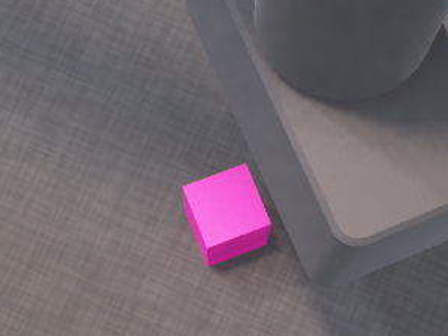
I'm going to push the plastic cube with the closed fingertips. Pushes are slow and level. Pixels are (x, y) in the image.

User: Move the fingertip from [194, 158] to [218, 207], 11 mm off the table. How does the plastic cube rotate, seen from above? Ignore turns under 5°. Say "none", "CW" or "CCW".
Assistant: none
